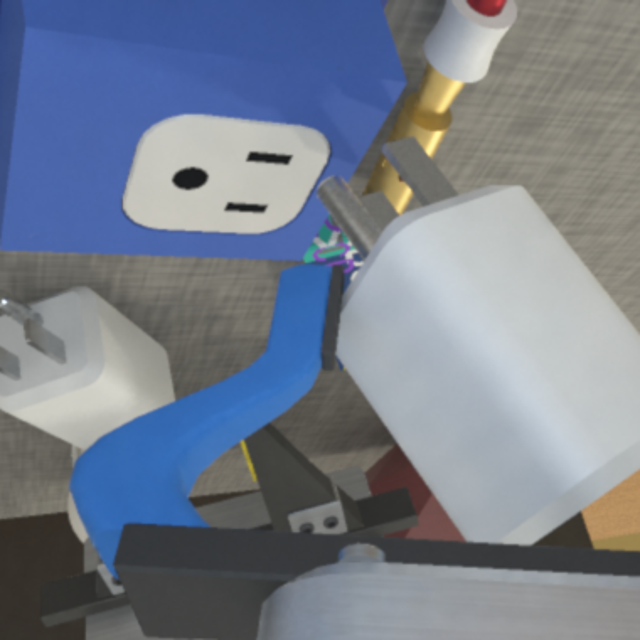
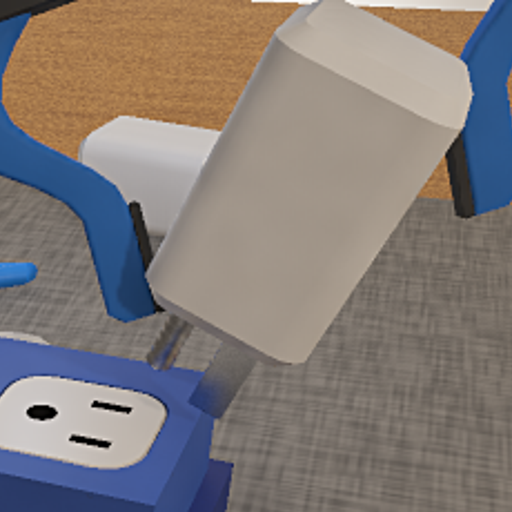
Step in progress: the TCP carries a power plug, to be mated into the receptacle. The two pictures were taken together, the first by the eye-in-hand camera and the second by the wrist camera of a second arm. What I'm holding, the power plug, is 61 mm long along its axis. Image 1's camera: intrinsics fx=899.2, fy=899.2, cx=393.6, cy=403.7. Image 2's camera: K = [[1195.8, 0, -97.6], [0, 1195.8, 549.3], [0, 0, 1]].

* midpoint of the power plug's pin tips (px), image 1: (356, 176)
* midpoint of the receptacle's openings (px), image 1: (226, 181)
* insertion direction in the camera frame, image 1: [-0.24, -0.90, 0.36]
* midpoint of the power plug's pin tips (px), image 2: (186, 380)
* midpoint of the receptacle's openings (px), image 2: (73, 418)
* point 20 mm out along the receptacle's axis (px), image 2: (79, 314)
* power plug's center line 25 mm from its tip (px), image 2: (259, 260)
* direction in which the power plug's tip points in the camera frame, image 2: [-0.32, 0.69, 0.65]
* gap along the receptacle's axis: 5.6 mm
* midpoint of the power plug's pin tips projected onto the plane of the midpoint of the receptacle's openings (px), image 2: (183, 408)
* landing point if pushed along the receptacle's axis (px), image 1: (348, 147)
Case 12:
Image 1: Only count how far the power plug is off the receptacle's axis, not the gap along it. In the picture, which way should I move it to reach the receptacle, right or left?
left
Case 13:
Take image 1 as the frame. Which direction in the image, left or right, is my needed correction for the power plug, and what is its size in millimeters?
Left, 20.0 mm
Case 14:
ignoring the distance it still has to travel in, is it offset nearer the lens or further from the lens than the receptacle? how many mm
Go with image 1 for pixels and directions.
nearer the lens, 1.2 mm
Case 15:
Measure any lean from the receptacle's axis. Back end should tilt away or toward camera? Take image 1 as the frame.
toward
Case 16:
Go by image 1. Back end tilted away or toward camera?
away
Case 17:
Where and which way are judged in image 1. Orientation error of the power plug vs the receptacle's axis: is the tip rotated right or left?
left
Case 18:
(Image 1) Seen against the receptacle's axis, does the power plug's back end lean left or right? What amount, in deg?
20° right
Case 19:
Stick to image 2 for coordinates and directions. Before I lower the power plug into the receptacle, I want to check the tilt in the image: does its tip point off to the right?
No
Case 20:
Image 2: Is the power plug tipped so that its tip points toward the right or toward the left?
Its tip points toward the left.
